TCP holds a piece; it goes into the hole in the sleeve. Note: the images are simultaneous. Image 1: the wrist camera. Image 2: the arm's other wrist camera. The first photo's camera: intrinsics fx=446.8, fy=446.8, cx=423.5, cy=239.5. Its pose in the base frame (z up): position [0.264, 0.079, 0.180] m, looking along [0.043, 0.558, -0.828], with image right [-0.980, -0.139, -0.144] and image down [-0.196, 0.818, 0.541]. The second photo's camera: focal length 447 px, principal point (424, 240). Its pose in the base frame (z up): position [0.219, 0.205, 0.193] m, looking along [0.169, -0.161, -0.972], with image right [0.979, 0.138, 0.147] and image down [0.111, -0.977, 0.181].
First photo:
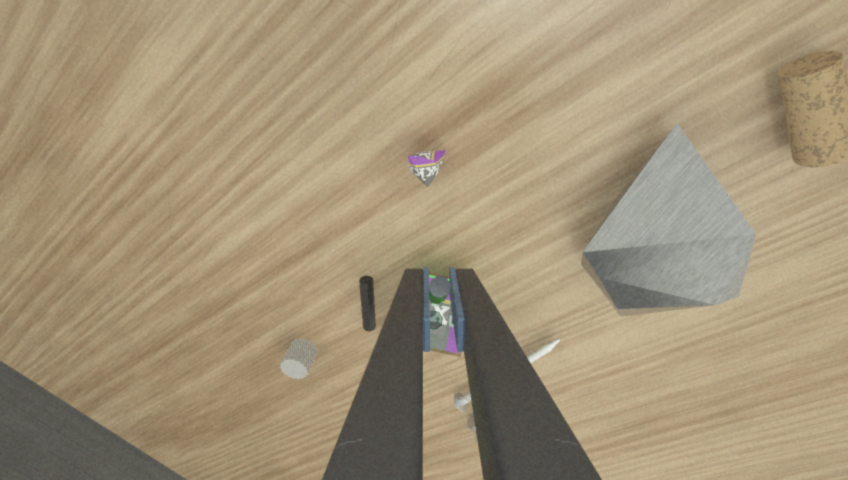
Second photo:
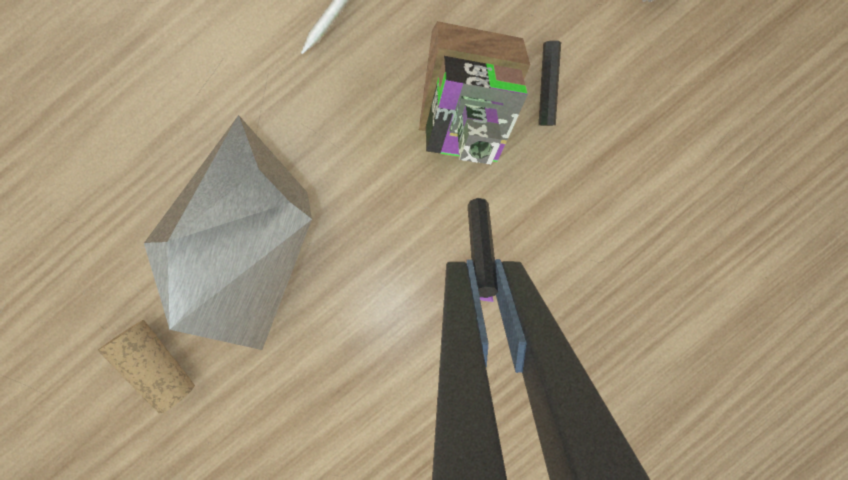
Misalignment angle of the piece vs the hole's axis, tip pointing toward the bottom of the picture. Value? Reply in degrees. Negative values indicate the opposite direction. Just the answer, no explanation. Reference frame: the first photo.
2
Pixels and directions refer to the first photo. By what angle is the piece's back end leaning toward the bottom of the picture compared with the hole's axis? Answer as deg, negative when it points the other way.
-2
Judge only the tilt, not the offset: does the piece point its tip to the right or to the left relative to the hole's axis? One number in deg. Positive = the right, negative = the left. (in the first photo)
-1
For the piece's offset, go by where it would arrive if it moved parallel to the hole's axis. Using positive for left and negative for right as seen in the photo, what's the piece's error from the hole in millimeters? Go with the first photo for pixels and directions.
-1.2 mm
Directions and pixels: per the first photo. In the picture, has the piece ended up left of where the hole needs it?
No
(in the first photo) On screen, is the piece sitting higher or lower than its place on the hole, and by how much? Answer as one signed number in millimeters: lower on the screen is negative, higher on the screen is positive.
+9.8 mm
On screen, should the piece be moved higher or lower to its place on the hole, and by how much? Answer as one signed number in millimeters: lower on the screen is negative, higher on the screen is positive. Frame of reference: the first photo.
-9.8 mm
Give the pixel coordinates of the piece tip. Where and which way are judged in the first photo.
(436, 295)
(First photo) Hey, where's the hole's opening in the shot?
(433, 320)
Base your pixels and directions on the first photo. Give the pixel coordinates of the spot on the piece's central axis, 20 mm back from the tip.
(438, 290)
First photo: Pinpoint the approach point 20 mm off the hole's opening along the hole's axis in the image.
(434, 320)
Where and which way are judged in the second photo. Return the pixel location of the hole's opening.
(480, 150)
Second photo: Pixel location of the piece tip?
(478, 204)
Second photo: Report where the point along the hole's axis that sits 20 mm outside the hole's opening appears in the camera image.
(485, 192)
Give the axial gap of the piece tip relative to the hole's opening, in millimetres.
16.4
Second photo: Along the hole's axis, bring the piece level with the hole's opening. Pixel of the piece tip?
(474, 170)
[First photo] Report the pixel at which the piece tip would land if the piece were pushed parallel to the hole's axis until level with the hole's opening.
(436, 296)
